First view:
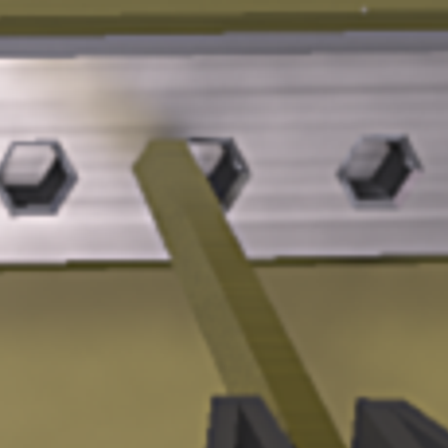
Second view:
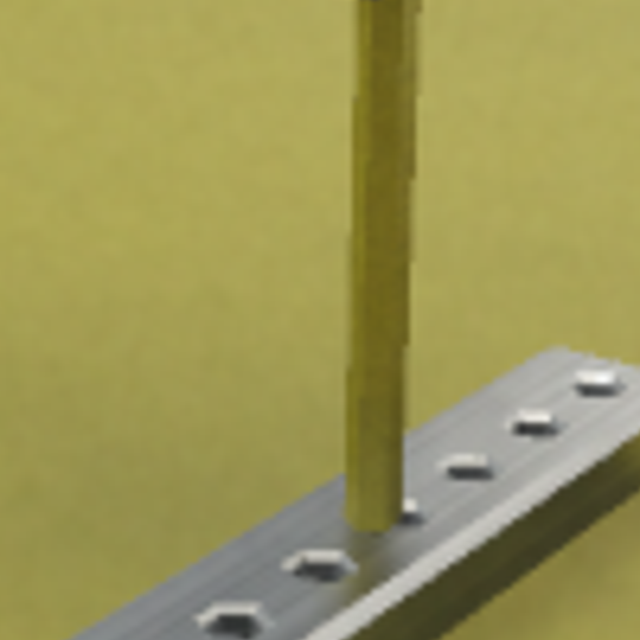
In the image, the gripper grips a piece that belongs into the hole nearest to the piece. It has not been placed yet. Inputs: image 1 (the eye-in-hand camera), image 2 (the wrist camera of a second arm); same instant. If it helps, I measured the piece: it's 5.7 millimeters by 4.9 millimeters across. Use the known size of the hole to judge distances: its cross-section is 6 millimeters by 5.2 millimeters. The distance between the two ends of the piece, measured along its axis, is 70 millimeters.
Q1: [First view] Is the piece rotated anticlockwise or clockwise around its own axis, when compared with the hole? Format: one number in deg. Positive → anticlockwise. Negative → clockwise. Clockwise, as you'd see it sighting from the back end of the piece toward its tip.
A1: -1

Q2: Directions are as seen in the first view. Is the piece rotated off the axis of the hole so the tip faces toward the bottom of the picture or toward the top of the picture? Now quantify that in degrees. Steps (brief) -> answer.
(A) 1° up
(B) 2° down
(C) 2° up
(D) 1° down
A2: Tip at (165, 167)
50 mm back along its center line: (287, 423)
If it were straight, that would be at (348, 399)
The difference has a component of 24.3 px toward the bottom of the picture
At about 15.53 px/mm, that's 24.3 / 15.53 = 1.6 mm
Its back end leans asin(1.6 / 50) = 2° that way, so its tip points toward the top of the picture
So: C

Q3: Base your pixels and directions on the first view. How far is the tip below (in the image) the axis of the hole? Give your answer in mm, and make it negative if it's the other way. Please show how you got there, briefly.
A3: Tip at (165, 167), hole at (207, 175)
Gap along the axis ≈ 0.3 mm
Pushed straight in, it lands at (164, 166)
Its miss has a component of 9.7 px toward the top of the picture
Scale that way ≈ 11.89 px/mm
Offset = 9.7 / 11.89 = 0.8 mm
So: -0.8

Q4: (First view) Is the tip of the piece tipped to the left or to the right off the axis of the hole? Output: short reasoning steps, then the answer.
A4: Tip at (165, 167)
50 mm back along its center line: (287, 423)
If it were straight, that would be at (348, 399)
The difference has a component of 58.4 px to the left
At about 16.39 px/mm, that's 58.4 / 16.39 = 3.6 mm
Its back end leans asin(3.6 / 50) = 4° that way, so its tip points to the right
So: right

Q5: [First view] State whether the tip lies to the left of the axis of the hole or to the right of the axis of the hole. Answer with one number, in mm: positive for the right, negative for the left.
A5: -3.6

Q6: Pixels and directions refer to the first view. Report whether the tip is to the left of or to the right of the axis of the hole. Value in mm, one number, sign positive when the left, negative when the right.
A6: 3.6
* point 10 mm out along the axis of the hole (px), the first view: (238, 212)
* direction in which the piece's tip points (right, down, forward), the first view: [0.04, -0.34, 0.94]
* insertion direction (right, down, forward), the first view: [-0.03, -0.31, 0.95]
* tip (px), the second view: (372, 522)
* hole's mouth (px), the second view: (398, 514)
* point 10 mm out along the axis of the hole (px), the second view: (403, 422)
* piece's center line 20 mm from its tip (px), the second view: (378, 338)
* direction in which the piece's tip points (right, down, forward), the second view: [-0.02, 0.84, 0.54]
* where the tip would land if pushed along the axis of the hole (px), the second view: (372, 525)
